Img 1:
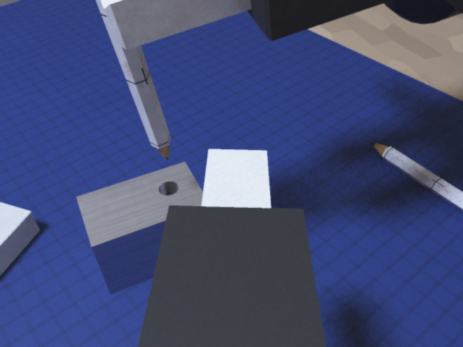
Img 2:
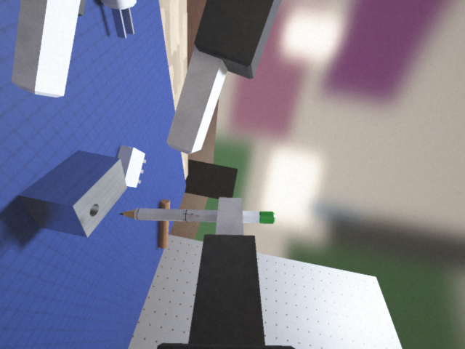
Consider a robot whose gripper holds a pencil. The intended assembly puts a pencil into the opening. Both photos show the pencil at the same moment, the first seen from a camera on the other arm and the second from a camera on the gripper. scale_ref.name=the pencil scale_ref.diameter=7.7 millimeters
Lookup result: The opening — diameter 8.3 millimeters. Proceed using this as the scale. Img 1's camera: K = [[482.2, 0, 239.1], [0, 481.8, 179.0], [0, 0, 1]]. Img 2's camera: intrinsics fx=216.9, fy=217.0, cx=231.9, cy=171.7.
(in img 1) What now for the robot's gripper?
Tilt the pencil's rear end 6 deg to the right and 8 deg further from the camera, pivoting on its leading end. Shift the pencil 1.7 mm to the left and 2.9 mm further from the camera. Then guide it straight in.
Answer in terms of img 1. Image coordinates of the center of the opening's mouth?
(168, 188)
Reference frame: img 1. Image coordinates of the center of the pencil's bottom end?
(167, 159)
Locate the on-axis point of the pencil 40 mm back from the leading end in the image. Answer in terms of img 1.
(138, 78)
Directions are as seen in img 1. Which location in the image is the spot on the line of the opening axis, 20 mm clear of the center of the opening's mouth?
(161, 151)
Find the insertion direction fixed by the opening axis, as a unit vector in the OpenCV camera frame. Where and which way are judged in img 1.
[0.04, 0.72, 0.69]
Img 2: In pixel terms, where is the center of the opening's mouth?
(94, 210)
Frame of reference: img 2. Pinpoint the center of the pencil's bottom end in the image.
(119, 213)
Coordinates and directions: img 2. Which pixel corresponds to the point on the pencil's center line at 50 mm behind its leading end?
(200, 215)
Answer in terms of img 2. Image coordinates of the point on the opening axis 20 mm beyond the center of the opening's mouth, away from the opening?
(125, 216)
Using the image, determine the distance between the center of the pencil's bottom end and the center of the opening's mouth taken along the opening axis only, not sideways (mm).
17.7 mm
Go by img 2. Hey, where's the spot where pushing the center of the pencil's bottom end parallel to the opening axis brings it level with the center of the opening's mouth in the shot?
(92, 208)
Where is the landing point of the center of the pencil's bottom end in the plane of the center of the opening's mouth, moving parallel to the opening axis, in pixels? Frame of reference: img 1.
(173, 192)
